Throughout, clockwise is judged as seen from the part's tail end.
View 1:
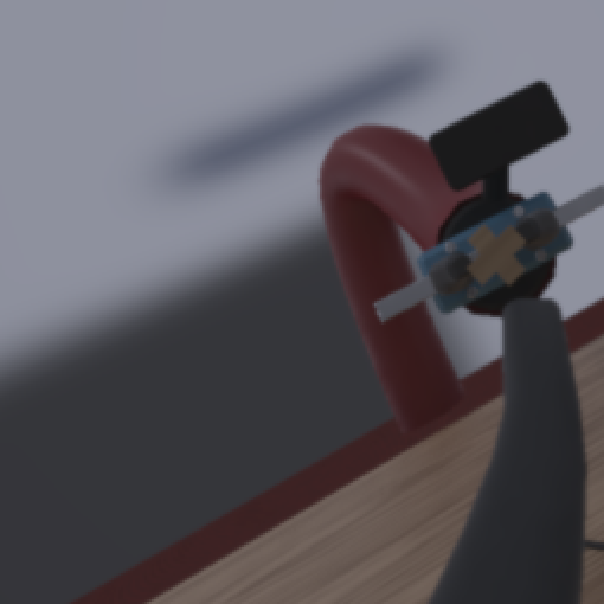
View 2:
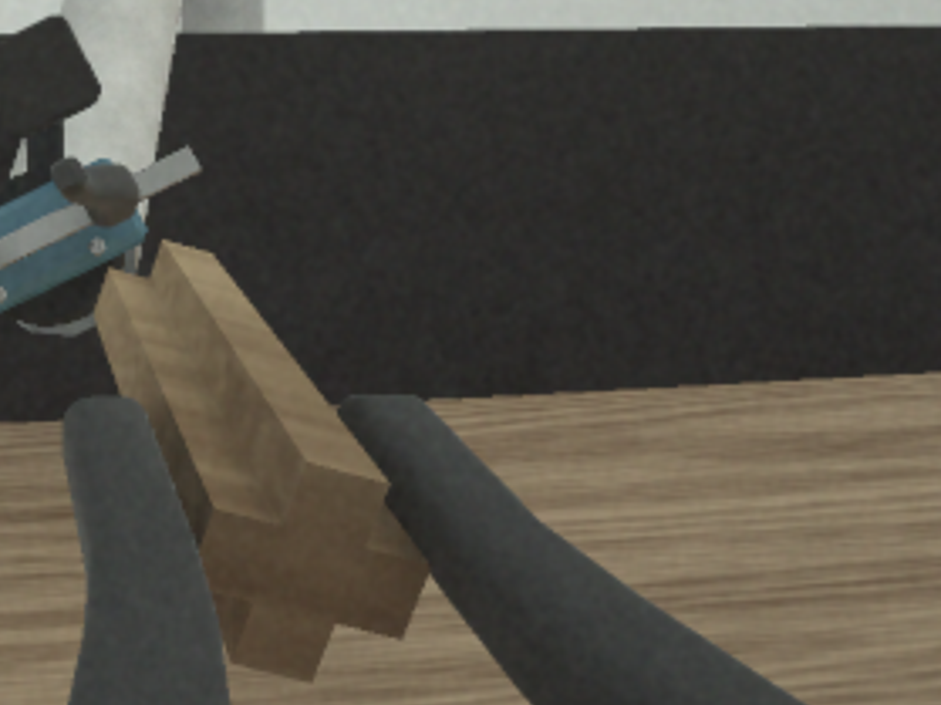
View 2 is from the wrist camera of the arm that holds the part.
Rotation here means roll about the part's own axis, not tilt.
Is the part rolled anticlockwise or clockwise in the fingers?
Clockwise
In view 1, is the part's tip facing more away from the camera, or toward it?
Toward
